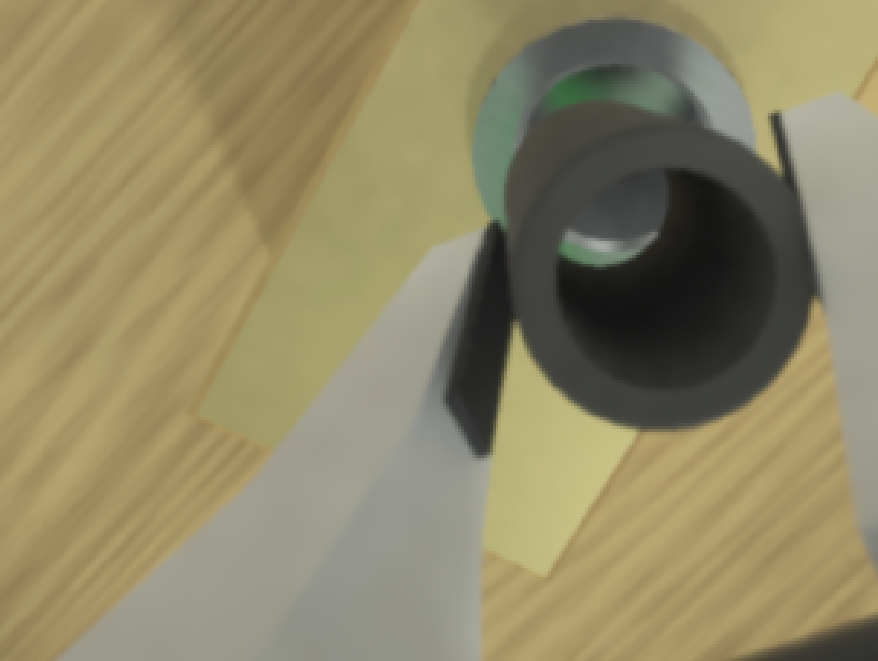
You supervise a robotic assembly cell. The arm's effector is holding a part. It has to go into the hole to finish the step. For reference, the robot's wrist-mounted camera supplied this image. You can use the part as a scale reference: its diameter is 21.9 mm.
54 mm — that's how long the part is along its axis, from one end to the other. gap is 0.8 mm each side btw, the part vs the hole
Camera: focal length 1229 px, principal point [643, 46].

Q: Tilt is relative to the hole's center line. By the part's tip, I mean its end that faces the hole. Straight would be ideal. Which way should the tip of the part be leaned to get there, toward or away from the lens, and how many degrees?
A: Toward the lens, 15°
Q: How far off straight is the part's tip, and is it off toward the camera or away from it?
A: 15°, away from the camera
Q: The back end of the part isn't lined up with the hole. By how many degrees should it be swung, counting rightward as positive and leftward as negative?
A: -5°
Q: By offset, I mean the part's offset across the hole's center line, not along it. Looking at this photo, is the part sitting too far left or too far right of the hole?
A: It's sitting too far left.
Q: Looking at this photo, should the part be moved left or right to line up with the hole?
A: It should be moved right.
